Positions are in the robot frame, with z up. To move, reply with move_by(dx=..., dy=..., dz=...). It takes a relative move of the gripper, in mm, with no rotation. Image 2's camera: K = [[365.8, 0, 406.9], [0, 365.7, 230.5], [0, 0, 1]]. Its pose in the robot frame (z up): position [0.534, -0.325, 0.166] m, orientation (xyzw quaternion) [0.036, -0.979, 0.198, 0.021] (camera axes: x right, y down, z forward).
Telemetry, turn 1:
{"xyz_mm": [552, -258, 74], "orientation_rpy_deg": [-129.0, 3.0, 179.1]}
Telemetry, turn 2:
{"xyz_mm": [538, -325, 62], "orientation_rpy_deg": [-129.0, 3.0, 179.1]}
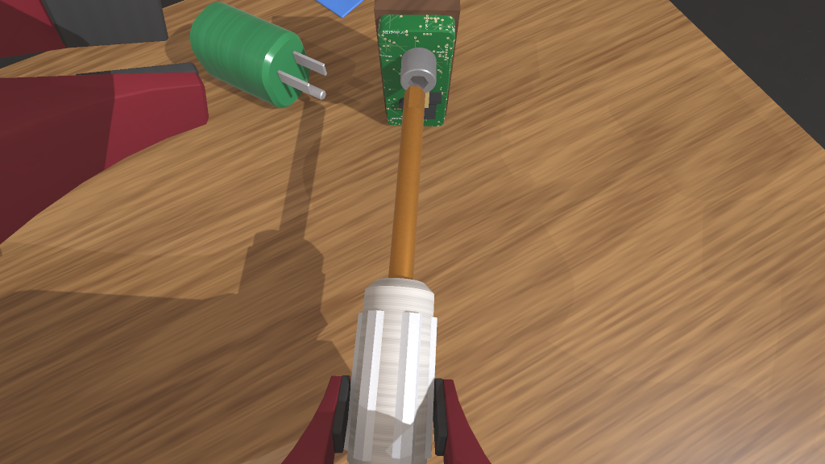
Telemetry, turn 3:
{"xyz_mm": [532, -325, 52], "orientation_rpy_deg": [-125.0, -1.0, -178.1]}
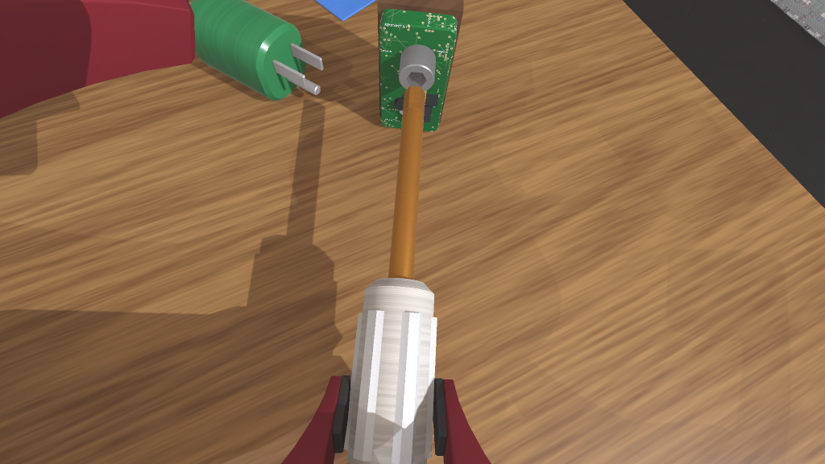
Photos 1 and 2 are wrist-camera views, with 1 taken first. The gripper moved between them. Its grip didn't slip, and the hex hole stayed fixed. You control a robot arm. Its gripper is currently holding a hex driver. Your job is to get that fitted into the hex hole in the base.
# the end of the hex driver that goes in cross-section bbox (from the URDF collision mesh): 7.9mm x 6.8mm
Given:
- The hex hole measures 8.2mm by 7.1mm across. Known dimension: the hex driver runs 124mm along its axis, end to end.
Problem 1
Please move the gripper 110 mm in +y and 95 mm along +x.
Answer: move_by(dx=95, dy=110, dz=0)
